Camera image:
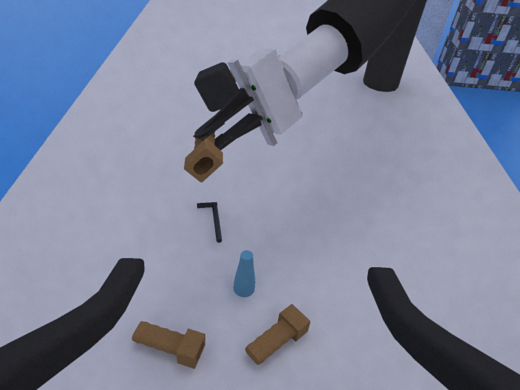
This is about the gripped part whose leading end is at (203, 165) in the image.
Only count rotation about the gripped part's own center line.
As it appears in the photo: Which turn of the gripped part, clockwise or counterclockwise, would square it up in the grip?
Clockwise
